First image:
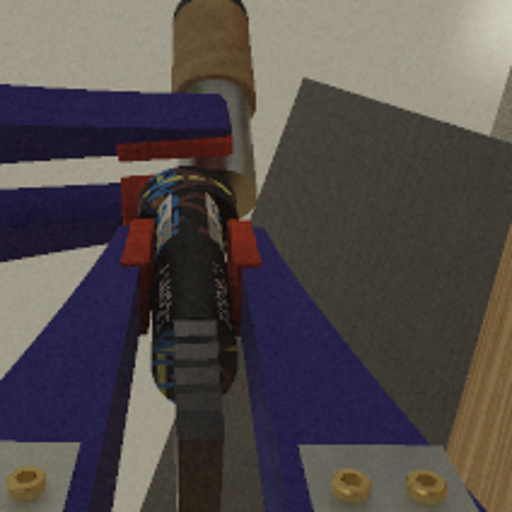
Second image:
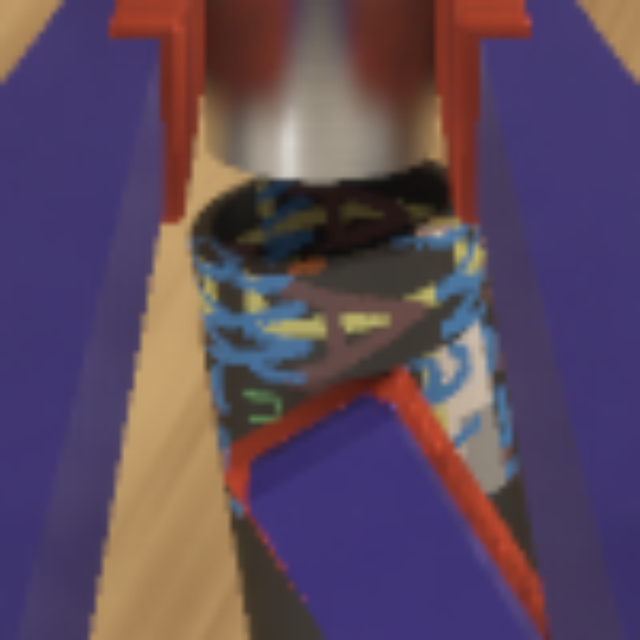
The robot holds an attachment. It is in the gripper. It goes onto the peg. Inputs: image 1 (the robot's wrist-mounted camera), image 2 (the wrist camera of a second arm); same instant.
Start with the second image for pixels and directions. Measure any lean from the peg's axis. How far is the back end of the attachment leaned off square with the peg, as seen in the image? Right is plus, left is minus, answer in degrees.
9°

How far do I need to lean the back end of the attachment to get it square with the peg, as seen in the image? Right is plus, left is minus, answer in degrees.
-9°

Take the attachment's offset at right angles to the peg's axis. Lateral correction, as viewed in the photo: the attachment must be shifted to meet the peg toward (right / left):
Left

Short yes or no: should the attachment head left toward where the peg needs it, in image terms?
Yes

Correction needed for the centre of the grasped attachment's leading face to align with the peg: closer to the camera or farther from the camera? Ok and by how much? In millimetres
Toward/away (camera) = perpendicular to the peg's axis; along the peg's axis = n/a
7.9 mm farther
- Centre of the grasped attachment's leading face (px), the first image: (187, 204)
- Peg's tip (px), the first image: (217, 197)
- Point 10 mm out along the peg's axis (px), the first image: (218, 226)
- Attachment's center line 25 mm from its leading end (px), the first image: (190, 272)
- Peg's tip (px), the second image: (319, 141)
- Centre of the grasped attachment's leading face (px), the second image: (329, 207)
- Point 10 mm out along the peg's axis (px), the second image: (319, 245)
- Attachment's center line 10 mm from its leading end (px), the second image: (347, 313)
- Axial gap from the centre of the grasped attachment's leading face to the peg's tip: 3.4 mm
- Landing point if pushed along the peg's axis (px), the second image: (329, 170)
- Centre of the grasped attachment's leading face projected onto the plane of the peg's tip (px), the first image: (187, 195)
